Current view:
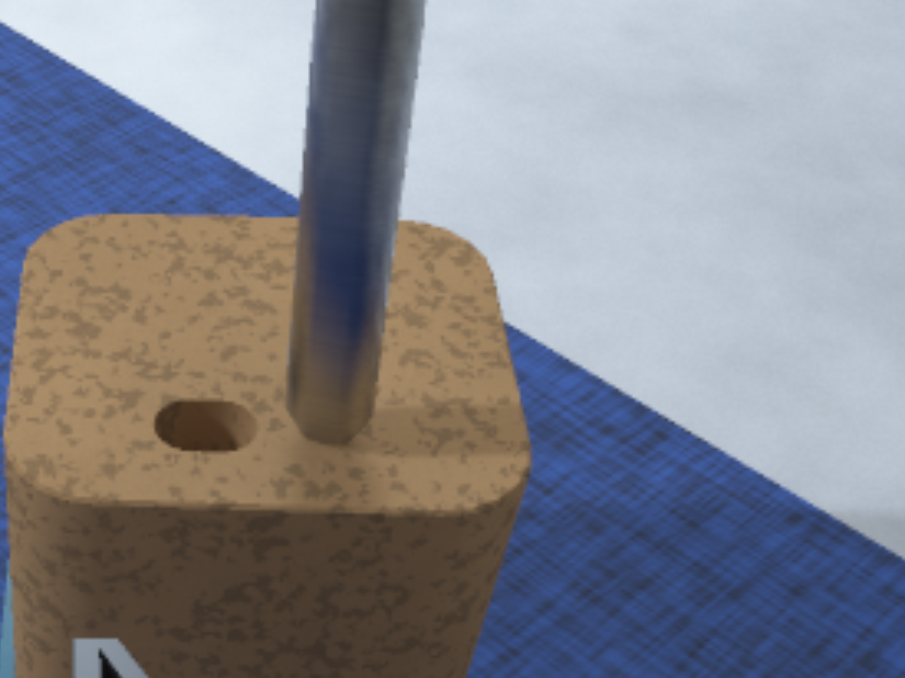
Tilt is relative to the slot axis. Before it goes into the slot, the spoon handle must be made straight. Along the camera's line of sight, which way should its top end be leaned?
Toward the camera

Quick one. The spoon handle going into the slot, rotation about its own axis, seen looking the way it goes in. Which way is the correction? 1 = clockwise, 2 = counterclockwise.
2

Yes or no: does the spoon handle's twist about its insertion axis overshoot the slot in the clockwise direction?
Yes

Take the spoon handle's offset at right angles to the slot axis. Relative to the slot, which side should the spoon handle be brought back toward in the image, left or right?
Left

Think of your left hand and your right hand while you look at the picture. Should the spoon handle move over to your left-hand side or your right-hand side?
It should move over to the left-hand side.

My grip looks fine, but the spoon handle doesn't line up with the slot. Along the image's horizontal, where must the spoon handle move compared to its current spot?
To the left of it.

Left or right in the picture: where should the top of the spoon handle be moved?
Right

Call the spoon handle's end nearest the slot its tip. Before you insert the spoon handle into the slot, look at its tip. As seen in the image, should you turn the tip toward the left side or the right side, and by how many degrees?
The left side, 3 degrees
